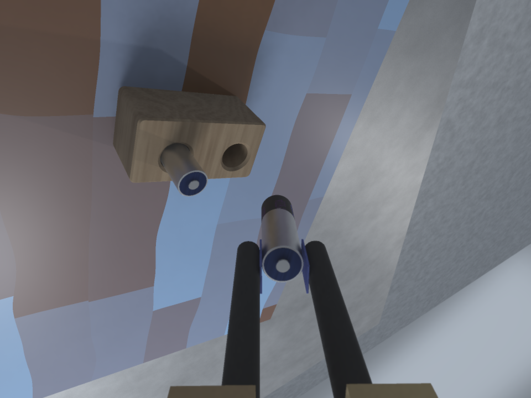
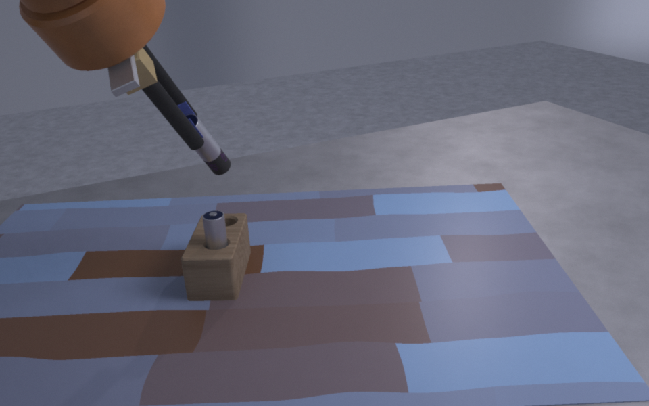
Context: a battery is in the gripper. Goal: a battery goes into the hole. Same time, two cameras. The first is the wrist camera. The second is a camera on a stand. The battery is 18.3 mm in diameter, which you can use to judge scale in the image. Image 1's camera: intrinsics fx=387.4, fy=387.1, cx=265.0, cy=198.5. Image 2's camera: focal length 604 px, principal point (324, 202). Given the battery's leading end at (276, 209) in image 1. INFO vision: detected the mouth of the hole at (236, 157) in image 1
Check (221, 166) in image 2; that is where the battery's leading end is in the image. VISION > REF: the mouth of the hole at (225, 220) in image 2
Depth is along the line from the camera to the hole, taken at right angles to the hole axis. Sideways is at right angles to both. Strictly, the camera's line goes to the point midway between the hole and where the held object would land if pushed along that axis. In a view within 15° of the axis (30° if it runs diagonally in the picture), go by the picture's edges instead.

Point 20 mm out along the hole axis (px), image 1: (250, 174)
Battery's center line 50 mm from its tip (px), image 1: (281, 248)
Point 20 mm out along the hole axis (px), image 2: (223, 201)
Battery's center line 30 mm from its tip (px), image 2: (206, 147)
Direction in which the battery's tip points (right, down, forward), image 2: [0.27, 0.49, 0.83]
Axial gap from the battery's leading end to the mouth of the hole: 53.7 mm
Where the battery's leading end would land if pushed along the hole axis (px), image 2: (227, 220)
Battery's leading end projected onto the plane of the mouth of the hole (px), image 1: (236, 159)
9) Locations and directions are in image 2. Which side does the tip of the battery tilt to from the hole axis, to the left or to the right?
Right
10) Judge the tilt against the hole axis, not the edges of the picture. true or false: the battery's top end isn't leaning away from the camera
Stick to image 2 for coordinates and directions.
true
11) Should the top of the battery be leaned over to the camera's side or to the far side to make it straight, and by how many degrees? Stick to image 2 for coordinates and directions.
To the far side, 31 degrees.
